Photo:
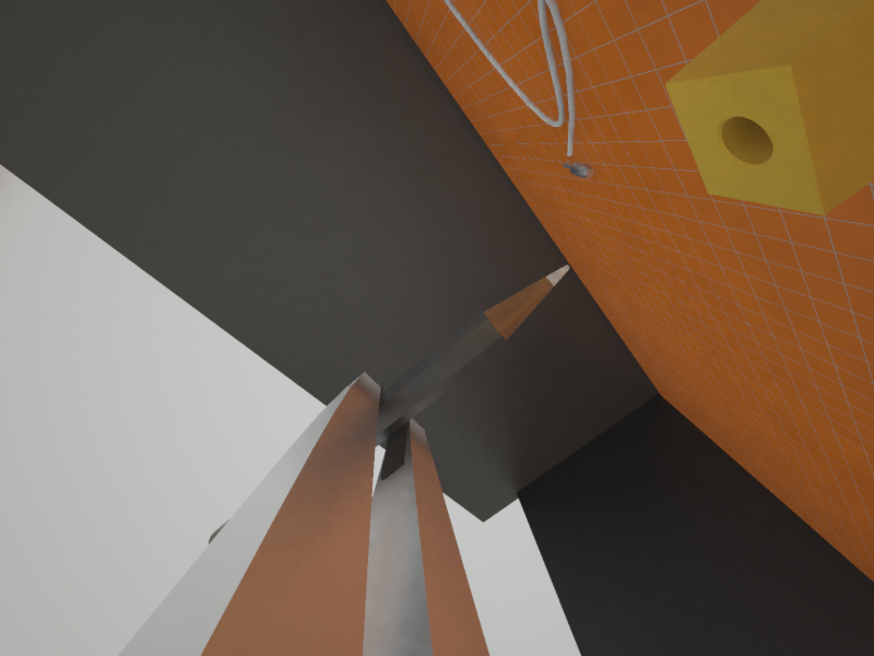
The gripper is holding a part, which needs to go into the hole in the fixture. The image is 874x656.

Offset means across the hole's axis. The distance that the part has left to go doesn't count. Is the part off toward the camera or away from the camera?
away from the camera
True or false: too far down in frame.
False
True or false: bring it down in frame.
True
